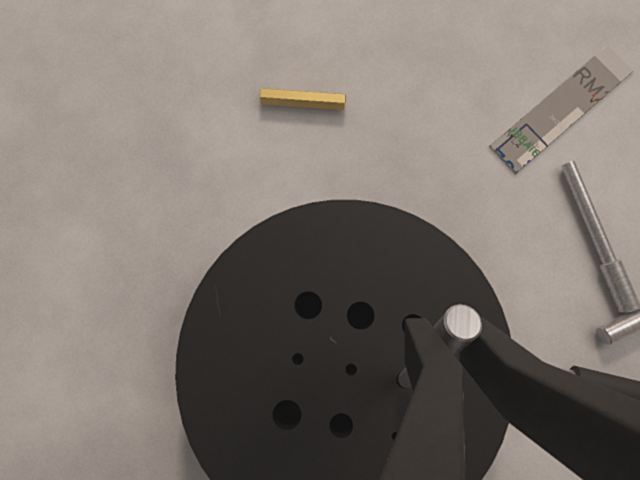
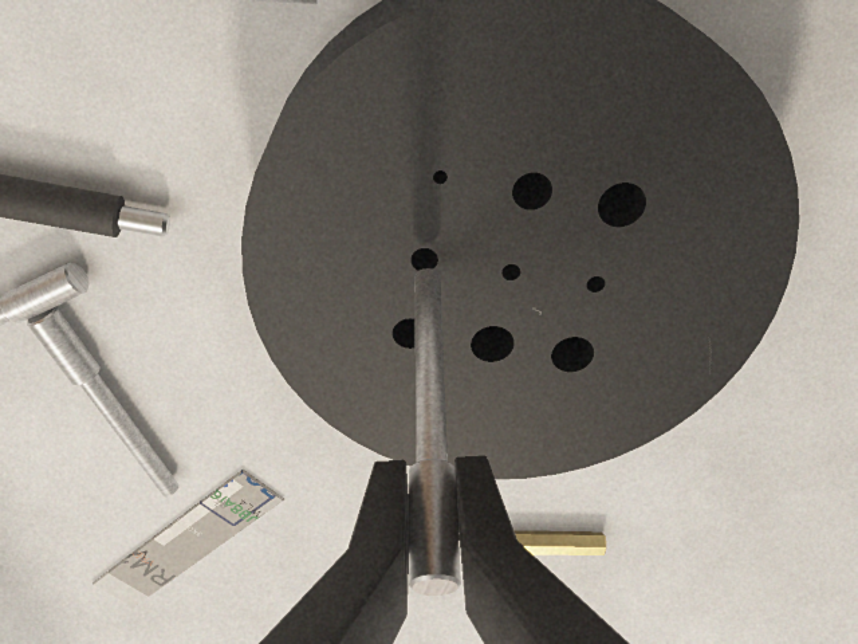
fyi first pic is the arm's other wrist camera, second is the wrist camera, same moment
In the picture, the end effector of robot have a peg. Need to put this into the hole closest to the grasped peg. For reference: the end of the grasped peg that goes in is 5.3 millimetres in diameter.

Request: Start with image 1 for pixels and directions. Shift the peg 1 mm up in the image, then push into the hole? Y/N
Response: No. That move goes the wrong way. Swing the peg's rear end 18.3° down in the image, pivoting on its tip. Shift the peg 1 mm down in the image. Then guide it straight in.
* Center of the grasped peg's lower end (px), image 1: [406, 379]
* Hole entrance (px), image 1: [404, 380]
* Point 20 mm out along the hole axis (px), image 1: [417, 389]
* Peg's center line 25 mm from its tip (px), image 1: [423, 362]
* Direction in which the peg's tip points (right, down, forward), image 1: [-0.02, 0.45, 0.89]
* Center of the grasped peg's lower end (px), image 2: [427, 277]
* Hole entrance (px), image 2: [424, 260]
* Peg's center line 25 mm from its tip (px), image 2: [430, 379]
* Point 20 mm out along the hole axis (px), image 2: [426, 311]
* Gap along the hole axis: 6 mm
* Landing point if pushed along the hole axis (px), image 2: [426, 264]
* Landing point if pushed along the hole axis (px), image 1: [403, 377]
